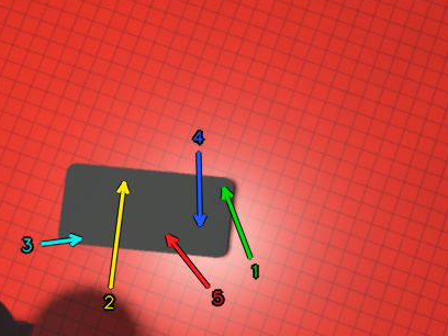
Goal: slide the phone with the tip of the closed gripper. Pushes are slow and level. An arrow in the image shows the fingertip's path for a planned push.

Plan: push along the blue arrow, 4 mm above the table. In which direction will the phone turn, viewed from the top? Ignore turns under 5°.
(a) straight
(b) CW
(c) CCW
b
